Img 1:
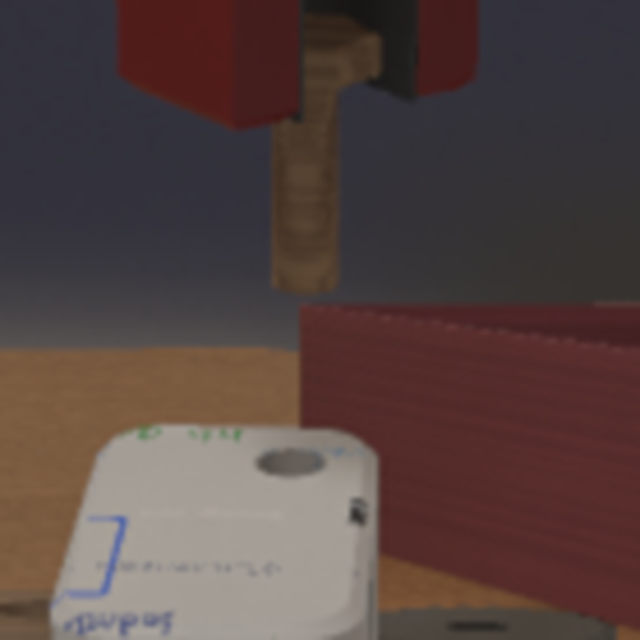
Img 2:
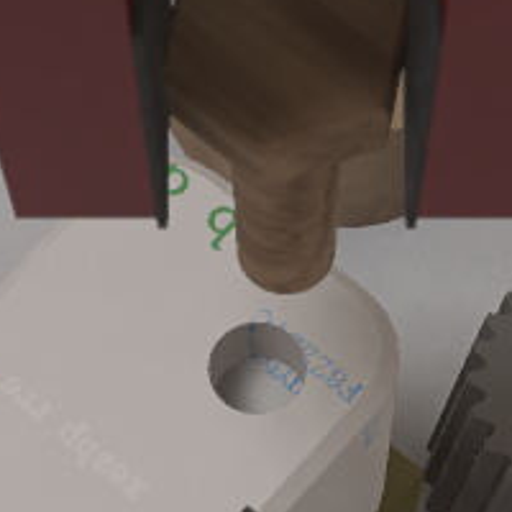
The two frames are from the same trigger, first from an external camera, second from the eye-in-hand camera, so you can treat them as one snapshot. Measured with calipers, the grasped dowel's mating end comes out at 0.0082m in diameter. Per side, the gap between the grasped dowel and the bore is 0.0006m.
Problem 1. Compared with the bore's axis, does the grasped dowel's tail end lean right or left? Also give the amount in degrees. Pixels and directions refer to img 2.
0.4° right
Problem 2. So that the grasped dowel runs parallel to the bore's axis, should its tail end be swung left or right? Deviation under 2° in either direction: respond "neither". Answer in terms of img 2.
neither
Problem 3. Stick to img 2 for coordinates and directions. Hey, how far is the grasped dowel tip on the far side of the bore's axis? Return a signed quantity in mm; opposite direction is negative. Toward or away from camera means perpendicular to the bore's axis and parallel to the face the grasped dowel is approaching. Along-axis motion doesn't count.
0.4
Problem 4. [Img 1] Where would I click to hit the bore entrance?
(291, 462)
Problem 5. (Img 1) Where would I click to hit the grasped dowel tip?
(304, 283)
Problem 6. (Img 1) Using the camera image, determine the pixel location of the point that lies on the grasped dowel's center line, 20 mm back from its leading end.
(305, 130)
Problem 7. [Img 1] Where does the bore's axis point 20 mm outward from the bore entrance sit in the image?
(289, 317)
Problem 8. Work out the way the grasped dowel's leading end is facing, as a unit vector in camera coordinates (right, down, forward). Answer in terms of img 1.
[-0.08, 0.90, 0.44]
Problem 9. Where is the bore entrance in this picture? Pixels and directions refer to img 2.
(257, 368)
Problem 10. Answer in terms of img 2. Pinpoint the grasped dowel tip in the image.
(286, 248)
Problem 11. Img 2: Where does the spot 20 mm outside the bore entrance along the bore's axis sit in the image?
(252, 274)
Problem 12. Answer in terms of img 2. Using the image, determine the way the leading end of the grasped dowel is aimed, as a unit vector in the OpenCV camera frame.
[0.00, 0.21, 0.98]
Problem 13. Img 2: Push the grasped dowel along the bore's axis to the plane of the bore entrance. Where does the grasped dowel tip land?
(287, 362)
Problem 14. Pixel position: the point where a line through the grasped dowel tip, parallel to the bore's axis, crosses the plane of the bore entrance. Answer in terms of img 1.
(306, 456)
